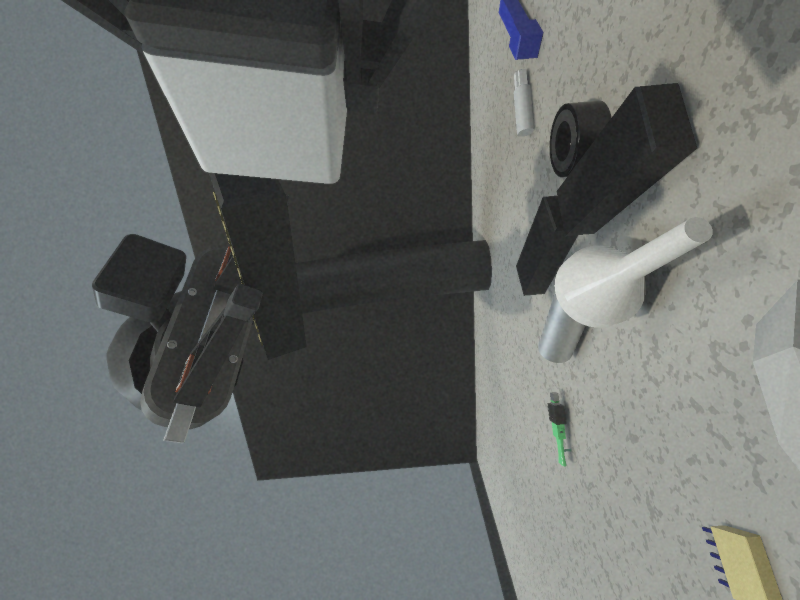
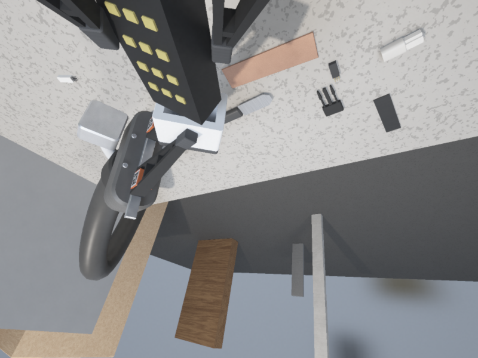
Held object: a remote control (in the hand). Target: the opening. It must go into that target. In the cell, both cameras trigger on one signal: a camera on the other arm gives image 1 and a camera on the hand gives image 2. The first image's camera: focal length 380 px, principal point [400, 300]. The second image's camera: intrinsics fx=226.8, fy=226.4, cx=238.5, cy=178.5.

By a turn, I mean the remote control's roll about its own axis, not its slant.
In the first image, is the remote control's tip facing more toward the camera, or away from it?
Toward
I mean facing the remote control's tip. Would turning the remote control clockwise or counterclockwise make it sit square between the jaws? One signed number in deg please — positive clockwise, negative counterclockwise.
29
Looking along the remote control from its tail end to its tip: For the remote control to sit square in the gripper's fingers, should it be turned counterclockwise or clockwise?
Counterclockwise
